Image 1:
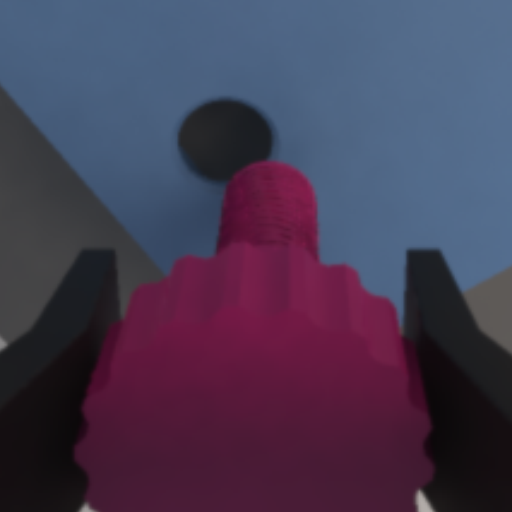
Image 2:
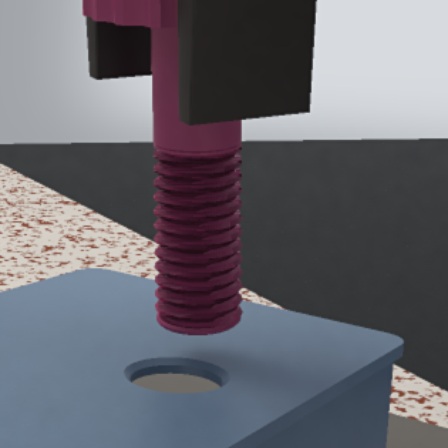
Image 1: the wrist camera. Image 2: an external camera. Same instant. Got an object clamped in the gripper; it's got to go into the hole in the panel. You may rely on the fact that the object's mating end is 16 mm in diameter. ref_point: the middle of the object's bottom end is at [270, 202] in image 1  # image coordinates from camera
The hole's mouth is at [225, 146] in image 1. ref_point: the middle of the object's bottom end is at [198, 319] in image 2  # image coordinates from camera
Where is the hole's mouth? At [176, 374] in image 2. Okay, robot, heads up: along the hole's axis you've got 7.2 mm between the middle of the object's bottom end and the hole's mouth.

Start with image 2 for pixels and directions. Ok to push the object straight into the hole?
Not yet. Swing the object's back end 4° to the right and 6° further from the camera, pivoting on its tip. Move the object 3.2 mm to the left and 9.6 mm nearer to the camera. Then slide it straight in.
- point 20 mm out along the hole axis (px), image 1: [225, 204]
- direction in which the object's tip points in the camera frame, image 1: [0.00, -0.42, 0.91]
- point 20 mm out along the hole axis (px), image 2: [184, 262]
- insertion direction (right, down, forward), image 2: [-0.07, 0.99, 0.14]
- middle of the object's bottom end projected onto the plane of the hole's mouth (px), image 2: [196, 357]
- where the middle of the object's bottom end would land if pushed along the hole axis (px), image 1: [268, 182]
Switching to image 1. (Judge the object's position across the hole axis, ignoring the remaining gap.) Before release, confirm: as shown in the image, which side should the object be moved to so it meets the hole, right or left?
Left
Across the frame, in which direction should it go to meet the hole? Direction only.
left
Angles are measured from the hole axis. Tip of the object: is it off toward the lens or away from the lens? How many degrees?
Away from the lens, 6°
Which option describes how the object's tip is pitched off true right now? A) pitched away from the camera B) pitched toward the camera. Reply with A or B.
A
